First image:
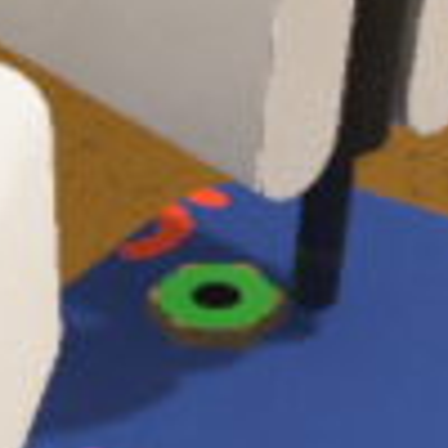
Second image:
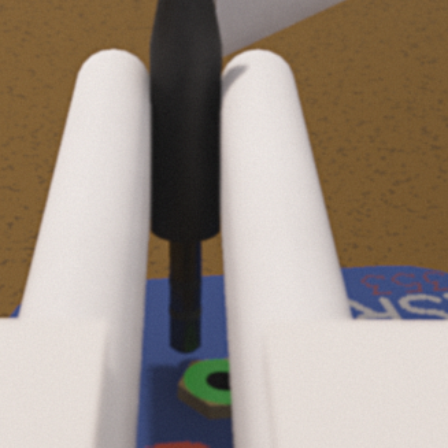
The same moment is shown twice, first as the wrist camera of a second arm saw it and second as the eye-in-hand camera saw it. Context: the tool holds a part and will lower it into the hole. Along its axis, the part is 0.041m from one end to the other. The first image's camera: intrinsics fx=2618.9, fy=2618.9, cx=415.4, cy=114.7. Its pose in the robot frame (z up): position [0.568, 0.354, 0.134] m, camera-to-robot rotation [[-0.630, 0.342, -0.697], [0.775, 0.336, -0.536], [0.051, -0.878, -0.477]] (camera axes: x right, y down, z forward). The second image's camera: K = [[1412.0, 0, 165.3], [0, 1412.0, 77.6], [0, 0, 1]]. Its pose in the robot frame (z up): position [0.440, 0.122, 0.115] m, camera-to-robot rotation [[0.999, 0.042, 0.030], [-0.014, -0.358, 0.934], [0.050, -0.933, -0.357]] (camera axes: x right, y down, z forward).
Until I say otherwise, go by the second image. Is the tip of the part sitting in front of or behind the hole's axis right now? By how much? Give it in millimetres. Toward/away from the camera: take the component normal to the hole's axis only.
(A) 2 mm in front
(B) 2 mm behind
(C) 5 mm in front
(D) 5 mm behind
D

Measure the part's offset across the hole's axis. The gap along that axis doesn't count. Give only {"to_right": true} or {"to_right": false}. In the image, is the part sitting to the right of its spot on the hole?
{"to_right": false}

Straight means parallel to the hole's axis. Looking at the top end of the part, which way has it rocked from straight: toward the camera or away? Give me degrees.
Away from the camera, 3.3°

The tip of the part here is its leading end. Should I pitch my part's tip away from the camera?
Yes.

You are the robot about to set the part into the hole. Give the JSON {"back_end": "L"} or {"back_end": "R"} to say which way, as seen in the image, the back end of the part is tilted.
{"back_end": "L"}
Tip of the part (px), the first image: (312, 301)
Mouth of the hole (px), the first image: (216, 295)
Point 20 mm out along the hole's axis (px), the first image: (220, 45)
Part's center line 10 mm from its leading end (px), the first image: (328, 180)
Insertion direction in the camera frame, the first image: [-0.05, 0.88, 0.48]
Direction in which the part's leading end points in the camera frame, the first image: [-0.13, 0.87, 0.47]
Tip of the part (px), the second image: (185, 348)
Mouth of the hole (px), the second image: (223, 381)
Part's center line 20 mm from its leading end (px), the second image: (185, 175)
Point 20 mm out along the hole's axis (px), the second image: (236, 208)
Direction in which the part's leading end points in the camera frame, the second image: [0.00, 0.95, 0.30]
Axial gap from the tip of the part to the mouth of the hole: 0 mm
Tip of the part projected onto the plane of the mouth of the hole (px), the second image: (185, 350)
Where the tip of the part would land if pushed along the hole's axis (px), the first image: (312, 304)
